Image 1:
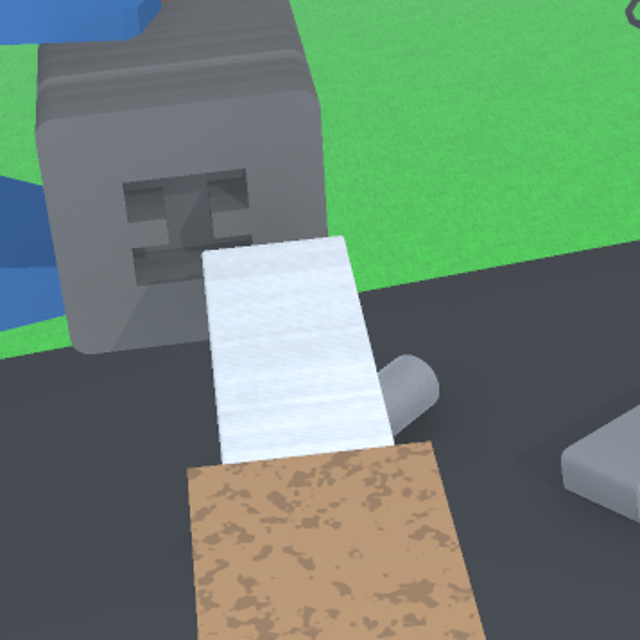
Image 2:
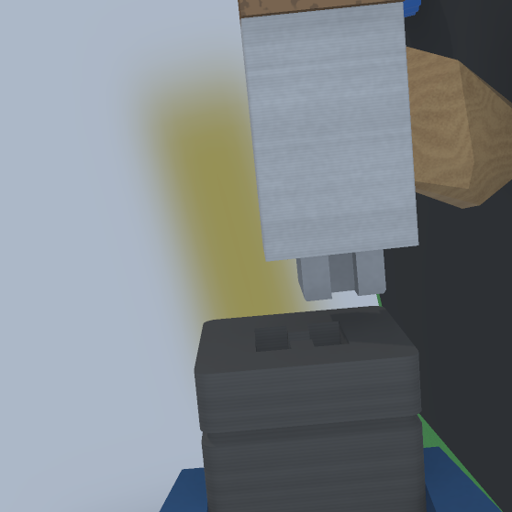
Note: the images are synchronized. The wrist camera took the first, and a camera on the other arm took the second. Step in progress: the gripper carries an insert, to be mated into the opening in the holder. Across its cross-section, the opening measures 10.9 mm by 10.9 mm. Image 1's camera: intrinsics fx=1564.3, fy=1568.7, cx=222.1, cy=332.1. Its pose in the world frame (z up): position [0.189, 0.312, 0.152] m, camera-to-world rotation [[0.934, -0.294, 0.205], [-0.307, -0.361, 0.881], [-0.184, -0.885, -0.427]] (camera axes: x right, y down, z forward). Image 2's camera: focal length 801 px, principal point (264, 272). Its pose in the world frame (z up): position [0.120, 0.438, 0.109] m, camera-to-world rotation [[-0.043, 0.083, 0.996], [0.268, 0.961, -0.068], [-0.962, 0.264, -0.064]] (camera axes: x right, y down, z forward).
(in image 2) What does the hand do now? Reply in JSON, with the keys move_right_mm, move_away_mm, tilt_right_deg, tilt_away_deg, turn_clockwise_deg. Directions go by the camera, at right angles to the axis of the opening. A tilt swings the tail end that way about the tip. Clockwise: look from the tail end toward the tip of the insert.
{"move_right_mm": -5.6, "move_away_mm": -7.3, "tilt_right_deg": 1, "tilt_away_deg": 1, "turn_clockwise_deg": 0}
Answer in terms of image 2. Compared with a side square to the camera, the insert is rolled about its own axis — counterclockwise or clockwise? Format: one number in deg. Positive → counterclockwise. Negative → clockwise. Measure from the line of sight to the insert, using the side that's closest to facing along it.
6.1
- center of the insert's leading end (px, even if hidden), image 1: (275, 300)
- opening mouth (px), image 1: (190, 228)
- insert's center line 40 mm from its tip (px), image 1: (326, 612)
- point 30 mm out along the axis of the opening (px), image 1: (216, 436)
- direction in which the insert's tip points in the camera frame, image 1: [-0.06, -0.55, 0.83]
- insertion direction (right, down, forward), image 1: [-0.08, -0.57, 0.82]
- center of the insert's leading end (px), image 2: (340, 288)
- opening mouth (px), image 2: (299, 335)
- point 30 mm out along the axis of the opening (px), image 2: (280, 86)
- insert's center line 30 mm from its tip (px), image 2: (320, 52)
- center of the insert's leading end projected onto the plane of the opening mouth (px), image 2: (342, 318)
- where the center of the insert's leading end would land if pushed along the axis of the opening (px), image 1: (270, 276)
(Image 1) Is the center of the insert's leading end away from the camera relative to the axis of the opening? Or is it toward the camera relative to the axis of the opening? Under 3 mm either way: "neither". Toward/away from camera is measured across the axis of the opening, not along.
away
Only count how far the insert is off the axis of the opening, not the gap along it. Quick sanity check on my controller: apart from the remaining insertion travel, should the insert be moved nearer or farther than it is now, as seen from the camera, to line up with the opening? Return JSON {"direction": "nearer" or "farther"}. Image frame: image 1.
{"direction": "nearer"}
